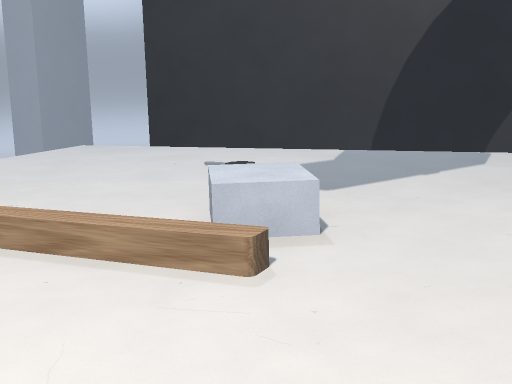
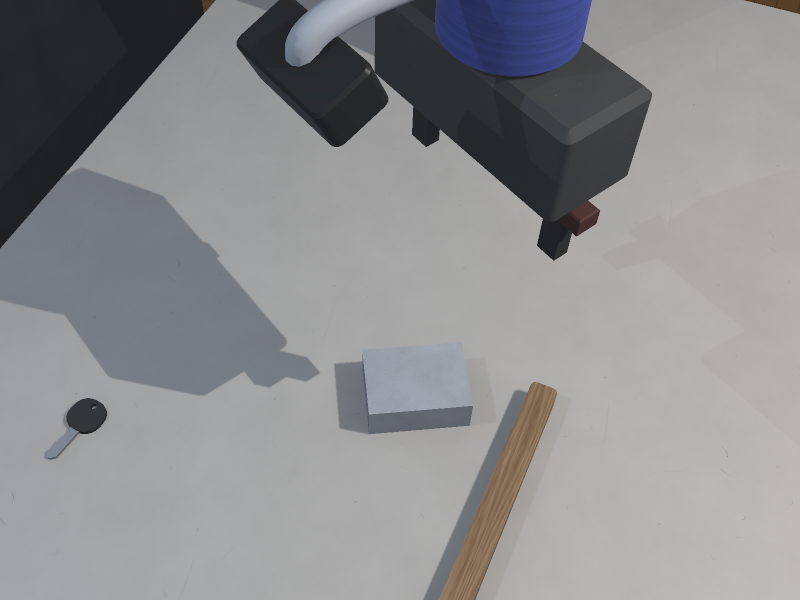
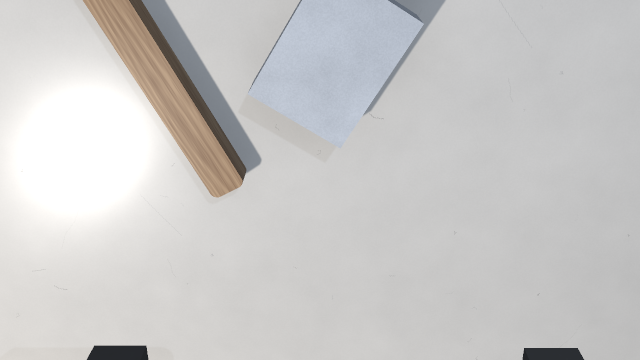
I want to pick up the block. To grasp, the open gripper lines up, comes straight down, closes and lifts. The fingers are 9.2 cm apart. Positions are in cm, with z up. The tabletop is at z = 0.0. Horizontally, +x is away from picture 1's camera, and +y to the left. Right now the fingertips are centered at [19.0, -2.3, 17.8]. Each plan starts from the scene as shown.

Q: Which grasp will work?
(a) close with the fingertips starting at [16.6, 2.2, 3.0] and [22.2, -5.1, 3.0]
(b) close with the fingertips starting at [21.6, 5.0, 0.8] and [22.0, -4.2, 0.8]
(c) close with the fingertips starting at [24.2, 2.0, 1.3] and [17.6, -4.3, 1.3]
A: (b)

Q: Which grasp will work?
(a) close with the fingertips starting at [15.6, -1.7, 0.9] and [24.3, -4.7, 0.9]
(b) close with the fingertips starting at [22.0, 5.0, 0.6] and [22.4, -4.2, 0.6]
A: (b)

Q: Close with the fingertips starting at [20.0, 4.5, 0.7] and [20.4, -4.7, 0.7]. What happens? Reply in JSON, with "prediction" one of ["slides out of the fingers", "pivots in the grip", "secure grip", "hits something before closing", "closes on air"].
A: {"prediction": "secure grip"}

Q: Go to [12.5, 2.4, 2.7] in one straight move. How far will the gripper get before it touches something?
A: All the way
